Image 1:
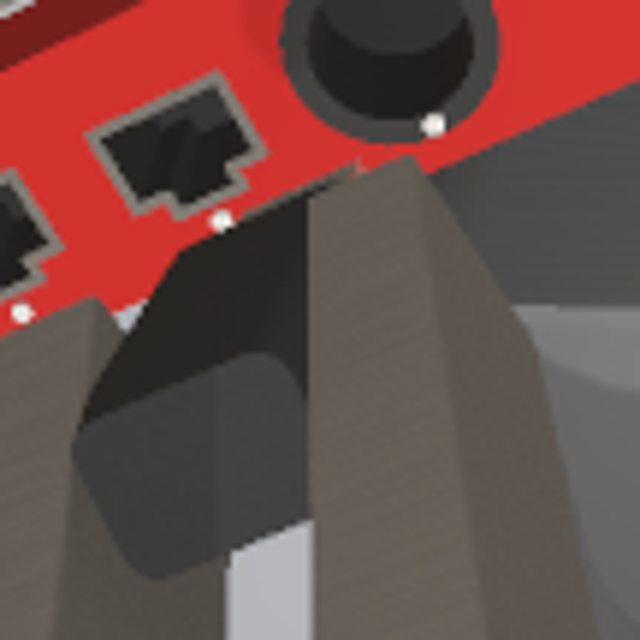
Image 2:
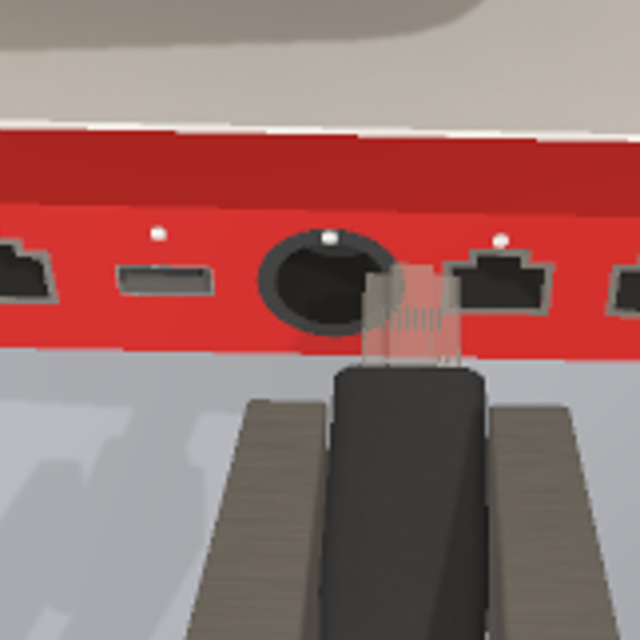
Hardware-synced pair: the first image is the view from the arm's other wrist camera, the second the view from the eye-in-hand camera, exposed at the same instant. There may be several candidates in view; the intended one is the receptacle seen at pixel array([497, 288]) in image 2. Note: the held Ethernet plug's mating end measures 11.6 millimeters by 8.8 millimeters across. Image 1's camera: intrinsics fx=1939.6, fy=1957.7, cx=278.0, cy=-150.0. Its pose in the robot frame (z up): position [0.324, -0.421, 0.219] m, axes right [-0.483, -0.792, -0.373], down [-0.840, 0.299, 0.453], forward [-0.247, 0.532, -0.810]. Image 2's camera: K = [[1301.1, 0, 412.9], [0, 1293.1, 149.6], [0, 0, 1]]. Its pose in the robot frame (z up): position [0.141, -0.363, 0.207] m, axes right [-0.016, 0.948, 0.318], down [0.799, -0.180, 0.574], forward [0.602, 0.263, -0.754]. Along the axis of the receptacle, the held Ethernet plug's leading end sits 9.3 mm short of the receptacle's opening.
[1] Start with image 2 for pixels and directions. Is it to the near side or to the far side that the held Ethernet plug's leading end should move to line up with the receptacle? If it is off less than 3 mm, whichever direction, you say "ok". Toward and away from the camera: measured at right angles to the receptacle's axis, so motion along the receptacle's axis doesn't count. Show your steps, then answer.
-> Image 2: tip at x=412, y=288, receptacle at x=497, y=288
Image 1: tip at x=319, y=217, receptacle at x=176, y=144
Let g be the gap along the axis, d the offset away from image 2's camera, and s the offset to the right in image 2
s ≈ -10.9 mm
In image 2 it looks -0.4 mm out along the axis: 0.68 g + 0.73 d + 0.03 s = -0.4
In image 1 it looks 2.6 mm out along the axis: 0.48 g - 0.59 d + 0.64 s = 2.6
Solving: g = 9.2 mm, d = -8.7 mm
So: Far side
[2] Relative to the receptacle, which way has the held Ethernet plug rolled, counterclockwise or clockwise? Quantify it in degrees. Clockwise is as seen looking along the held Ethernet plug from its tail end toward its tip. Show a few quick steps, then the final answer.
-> Across its tip, its midline runs from x=366, y=287 to x=458, y=290
Matched to the receptacle, that would run from x=366, y=287 to x=458, y=290
So it's rolled about 0°
So: 0°
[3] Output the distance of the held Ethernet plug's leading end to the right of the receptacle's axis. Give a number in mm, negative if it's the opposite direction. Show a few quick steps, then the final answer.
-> Tip at x=412, y=288, receptacle at x=497, y=288
Gap along the axis ≈ 9.3 mm
Pushed straight in, it lands at x=413, y=240
Its miss has a component of 82.5 px left
Scale that way ≈ 7.54 px/mm
Offset = 82.5 / 7.54 = 10.9 mm
So: -10.9
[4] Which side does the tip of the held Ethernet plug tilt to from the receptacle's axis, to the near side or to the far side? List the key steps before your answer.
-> Tip at x=412, y=288
30 mm back along its center line: x=406, y=510
If it were straight, that would be at x=408, y=480
The difference has a component of 33.8 px to the far side
At about 5.87 px/mm, that's 33.8 / 5.87 = 5.8 mm
Its tail end leans asin(5.8 / 30) = 11° that way, so its tip points to the near side
So: Near side
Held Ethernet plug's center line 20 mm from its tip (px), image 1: x=279, y=306
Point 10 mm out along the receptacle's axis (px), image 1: x=160, y=198
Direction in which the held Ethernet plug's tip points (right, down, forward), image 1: [0.18, -0.16, 0.97]
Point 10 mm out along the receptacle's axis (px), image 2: x=499, y=341
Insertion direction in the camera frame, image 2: [0.02, -0.60, 0.80]
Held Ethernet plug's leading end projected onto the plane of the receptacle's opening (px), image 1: x=326, y=166
